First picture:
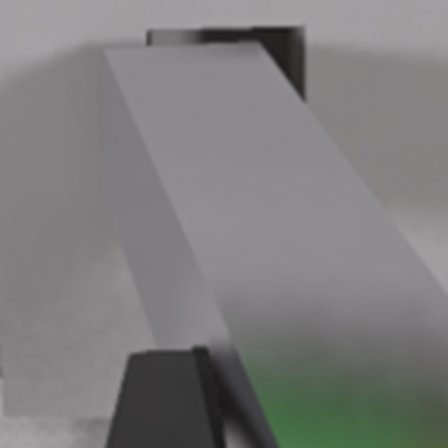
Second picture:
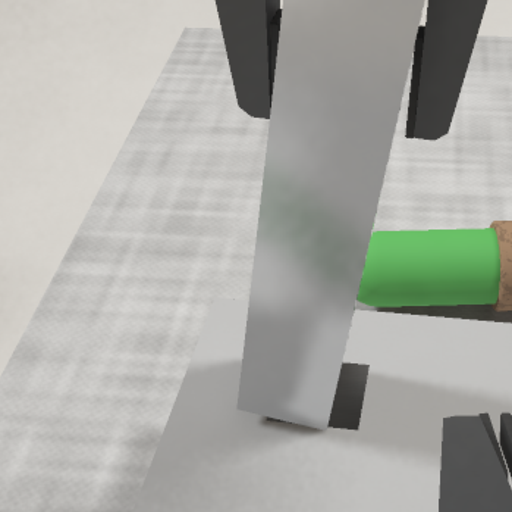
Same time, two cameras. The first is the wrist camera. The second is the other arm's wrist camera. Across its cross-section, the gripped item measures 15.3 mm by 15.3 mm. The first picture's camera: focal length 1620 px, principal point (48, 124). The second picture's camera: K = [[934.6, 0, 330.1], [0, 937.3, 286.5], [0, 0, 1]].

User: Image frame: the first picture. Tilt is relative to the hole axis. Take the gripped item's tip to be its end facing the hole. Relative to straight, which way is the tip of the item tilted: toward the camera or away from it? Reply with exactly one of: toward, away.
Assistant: toward
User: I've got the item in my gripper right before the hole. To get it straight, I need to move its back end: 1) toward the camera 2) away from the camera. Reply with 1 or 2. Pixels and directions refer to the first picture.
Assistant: 1
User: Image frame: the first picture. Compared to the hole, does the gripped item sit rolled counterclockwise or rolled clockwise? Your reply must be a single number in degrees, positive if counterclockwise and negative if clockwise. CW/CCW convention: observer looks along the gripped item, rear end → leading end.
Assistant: -2
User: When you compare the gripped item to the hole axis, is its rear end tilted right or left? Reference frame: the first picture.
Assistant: right
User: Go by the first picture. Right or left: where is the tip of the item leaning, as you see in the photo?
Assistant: left
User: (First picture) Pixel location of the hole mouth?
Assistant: (226, 103)
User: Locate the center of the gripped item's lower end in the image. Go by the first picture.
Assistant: (180, 119)
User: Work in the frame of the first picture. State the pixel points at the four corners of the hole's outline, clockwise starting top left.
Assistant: (146, 29), (305, 25), (305, 176), (150, 179)
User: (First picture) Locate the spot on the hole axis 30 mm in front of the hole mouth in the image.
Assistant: (239, 206)
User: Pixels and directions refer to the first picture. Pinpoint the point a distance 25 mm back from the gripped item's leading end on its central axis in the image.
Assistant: (232, 219)
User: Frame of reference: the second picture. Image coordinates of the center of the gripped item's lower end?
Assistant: (291, 385)
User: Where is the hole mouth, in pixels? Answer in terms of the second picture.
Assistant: (319, 391)
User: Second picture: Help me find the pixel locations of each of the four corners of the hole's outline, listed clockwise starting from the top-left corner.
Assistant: (283, 356), (369, 364), (358, 430), (266, 420)
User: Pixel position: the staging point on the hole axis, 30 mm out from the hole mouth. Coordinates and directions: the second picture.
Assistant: (314, 254)
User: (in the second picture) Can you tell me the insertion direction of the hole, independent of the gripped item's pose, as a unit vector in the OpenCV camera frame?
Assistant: [0.02, 0.77, 0.64]
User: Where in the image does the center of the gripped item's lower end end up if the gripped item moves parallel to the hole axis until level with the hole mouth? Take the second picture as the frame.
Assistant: (291, 393)
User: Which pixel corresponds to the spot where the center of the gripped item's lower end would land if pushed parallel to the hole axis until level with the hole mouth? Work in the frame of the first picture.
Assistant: (179, 114)
